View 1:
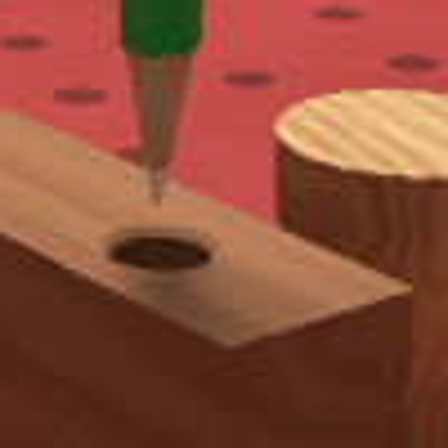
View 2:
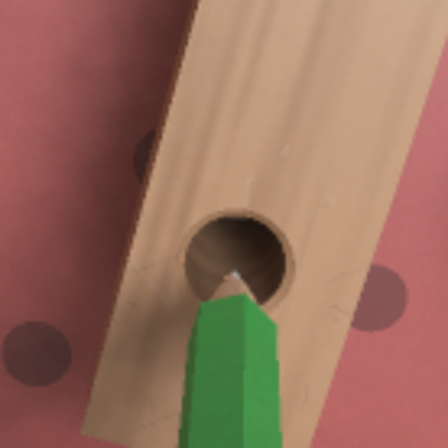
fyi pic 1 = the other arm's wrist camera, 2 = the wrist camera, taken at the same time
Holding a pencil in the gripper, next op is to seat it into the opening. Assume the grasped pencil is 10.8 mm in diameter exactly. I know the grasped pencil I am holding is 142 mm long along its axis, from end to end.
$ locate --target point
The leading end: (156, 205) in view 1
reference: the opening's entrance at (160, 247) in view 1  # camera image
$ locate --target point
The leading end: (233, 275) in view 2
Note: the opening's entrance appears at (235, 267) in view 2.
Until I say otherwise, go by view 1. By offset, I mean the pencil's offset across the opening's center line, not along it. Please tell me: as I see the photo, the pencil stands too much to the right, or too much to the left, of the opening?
Too much to the left
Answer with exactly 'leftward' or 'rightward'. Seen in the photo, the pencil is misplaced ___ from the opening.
leftward
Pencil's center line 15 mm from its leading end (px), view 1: (159, 96)
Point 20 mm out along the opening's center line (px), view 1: (164, 103)
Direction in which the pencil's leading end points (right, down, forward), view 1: [0.01, 0.95, 0.30]
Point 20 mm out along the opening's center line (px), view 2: (233, 318)
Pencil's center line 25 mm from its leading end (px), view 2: (231, 343)
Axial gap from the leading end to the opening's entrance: 6 mm
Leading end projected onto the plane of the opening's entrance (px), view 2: (234, 261)
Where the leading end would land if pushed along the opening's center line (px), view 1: (155, 246)
